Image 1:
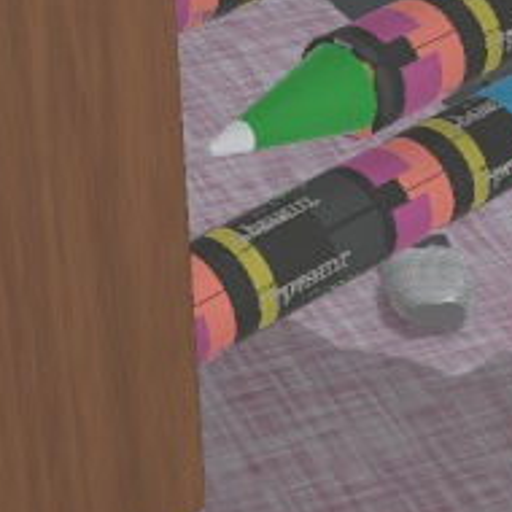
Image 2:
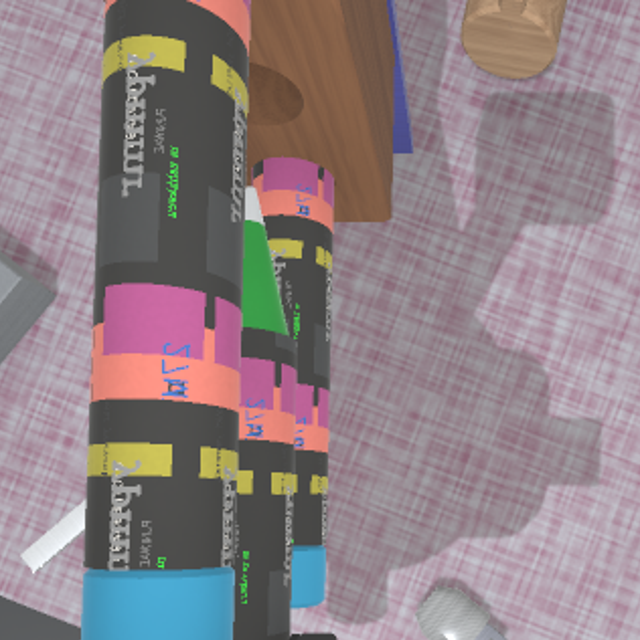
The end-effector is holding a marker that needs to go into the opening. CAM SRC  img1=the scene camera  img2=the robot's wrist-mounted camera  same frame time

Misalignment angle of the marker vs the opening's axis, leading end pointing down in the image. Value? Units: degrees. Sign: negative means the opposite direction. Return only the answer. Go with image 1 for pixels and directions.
0

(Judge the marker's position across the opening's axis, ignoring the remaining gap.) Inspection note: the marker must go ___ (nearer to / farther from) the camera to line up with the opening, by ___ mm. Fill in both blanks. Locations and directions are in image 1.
Nearer to, 1.2 mm

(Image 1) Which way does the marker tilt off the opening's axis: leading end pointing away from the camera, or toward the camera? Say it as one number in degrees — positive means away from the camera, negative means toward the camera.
0

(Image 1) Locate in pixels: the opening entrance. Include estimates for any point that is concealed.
(124, 174)

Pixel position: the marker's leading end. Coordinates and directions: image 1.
(208, 152)

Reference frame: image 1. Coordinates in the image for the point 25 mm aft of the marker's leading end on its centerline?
(322, 96)

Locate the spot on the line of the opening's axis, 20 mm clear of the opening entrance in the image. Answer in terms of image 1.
(222, 127)

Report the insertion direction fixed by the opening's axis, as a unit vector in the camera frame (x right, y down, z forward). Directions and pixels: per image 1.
[-0.83, 0.33, -0.44]

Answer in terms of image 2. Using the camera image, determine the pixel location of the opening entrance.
(251, 95)

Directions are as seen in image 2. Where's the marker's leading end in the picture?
(250, 188)

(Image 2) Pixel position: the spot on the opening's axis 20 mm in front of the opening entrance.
(248, 200)

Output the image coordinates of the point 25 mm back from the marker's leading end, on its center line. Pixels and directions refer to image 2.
(247, 318)

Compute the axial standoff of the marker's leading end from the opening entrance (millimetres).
16.4

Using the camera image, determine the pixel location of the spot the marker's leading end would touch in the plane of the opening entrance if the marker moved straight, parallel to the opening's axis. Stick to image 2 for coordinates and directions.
(253, 105)

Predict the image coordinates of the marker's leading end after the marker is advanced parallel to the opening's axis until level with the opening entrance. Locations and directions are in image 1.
(128, 191)
